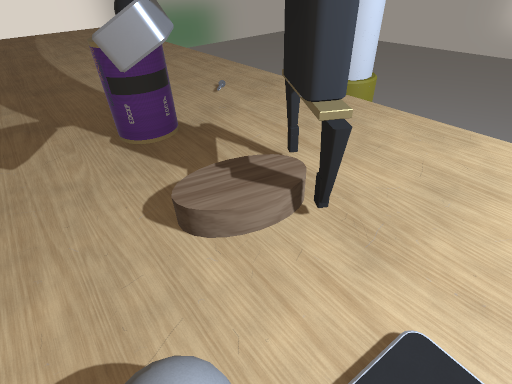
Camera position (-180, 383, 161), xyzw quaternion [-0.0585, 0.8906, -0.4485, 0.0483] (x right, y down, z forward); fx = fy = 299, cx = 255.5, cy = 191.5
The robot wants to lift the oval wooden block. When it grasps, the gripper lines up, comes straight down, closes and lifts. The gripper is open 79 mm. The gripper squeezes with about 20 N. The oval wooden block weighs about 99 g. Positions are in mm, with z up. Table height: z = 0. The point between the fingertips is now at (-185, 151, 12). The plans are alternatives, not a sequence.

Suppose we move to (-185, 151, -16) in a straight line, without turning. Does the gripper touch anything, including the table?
Yes.

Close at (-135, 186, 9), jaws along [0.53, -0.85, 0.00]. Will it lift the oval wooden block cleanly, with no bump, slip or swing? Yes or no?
Yes

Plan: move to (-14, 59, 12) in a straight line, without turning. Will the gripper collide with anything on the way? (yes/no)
yes

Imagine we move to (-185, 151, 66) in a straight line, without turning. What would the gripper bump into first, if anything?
Nothing

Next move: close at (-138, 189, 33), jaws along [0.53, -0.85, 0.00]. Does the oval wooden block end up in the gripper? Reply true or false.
false

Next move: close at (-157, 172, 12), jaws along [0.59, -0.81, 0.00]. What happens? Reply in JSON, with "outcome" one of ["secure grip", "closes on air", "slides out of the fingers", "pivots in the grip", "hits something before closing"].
{"outcome": "secure grip"}

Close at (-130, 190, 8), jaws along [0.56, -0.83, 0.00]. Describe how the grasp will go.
It's held firmly, and lifts cleanly.

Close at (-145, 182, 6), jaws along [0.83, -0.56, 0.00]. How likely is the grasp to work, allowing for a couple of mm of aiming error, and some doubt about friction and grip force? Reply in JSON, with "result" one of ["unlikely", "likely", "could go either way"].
{"result": "could go either way"}

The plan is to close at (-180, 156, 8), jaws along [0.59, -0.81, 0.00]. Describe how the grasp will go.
It slips out as the fingers close.

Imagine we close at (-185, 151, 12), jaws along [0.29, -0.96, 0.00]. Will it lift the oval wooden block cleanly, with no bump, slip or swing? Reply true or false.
false

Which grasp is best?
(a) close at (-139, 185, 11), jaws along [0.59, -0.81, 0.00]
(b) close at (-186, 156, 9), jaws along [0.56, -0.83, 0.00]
(a)

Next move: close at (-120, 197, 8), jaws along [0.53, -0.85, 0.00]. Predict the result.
It's held firmly, and lifts cleanly.

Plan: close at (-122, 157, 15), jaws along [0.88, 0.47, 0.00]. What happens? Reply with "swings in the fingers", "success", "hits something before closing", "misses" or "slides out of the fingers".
slides out of the fingers

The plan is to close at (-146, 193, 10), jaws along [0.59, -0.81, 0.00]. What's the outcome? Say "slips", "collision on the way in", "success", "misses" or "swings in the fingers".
collision on the way in
